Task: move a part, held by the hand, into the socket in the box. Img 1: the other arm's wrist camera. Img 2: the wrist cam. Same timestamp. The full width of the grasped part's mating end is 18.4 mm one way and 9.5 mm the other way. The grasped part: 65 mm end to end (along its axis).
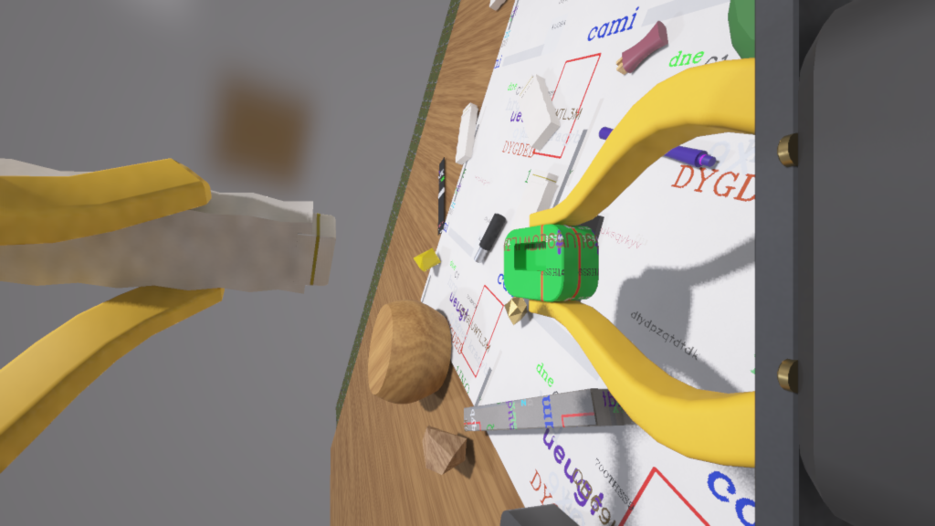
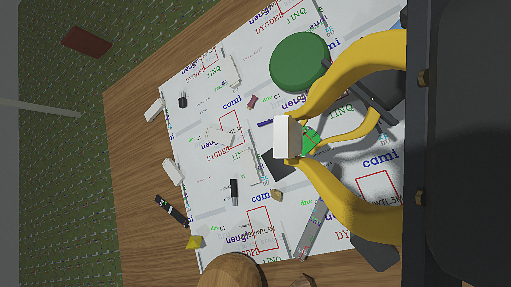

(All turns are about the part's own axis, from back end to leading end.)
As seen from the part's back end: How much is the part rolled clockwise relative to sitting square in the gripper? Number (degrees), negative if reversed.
0
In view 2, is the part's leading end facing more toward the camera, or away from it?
Away
